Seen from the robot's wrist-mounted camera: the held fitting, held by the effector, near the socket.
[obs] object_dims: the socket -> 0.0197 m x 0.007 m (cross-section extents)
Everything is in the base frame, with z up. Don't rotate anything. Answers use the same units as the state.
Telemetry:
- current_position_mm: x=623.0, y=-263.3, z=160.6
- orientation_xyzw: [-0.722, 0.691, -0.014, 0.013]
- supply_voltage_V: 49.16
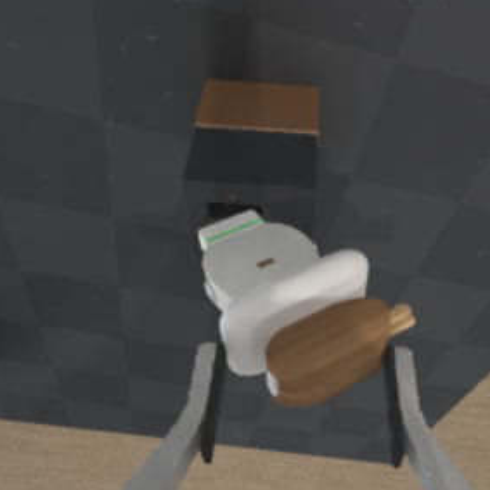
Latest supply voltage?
49.16 V
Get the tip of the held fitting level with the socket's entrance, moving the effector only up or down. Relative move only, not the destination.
x=0.0, y=0.0, z=-14.8
